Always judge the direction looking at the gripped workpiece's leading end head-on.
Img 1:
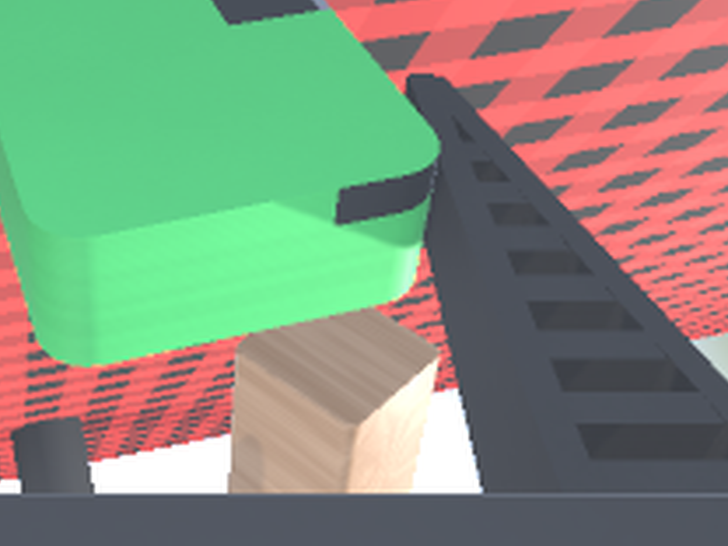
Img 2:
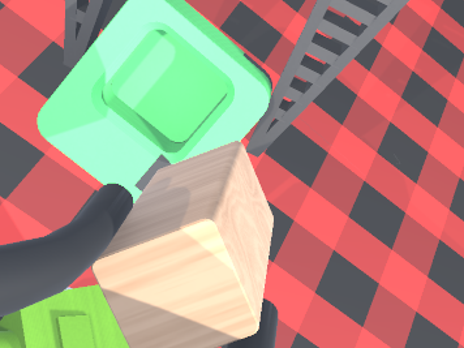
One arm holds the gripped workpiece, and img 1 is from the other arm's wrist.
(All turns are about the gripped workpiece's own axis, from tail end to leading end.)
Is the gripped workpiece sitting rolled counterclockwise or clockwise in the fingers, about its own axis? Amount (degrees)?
Counterclockwise, 28°

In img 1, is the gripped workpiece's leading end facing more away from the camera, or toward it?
Toward
